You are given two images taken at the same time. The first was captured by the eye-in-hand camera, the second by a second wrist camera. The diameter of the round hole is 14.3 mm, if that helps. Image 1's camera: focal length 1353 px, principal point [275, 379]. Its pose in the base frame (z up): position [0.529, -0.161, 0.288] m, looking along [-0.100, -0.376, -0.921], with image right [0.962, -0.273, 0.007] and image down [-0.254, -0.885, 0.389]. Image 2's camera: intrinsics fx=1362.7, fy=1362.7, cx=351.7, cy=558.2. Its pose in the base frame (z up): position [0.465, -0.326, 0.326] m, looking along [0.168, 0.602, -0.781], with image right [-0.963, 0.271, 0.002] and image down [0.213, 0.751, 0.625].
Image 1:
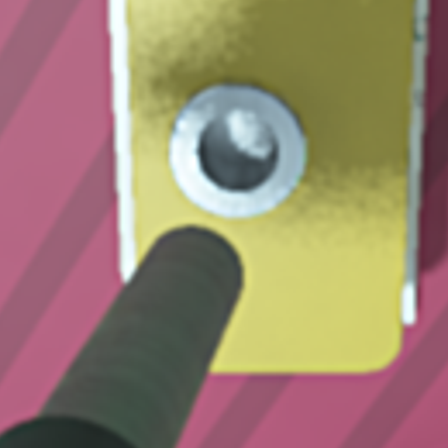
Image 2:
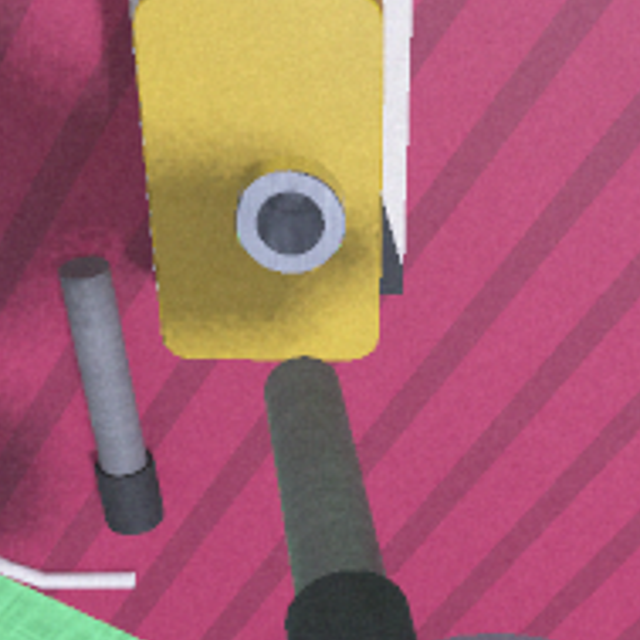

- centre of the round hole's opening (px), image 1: [237, 152]
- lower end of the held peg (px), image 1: [193, 274]
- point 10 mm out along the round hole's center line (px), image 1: [236, 167]
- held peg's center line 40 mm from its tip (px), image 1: [122, 407]
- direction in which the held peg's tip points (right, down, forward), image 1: [0.12, -0.40, 0.91]
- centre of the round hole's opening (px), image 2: [290, 224]
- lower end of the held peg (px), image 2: [302, 389]
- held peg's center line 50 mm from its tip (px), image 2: [338, 572]
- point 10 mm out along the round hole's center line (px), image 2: [288, 245]
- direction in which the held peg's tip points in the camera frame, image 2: [-0.13, -0.61, 0.78]
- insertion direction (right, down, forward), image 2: [0.00, -0.62, 0.78]
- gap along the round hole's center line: 65.1 mm
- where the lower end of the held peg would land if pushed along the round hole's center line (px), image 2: [310, 224]
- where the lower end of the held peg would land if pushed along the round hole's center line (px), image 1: [212, 152]
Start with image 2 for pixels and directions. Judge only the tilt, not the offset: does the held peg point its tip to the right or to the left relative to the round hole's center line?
left
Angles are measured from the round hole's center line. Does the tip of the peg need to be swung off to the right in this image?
Yes.
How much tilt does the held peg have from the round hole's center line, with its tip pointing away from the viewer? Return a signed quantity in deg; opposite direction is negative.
1
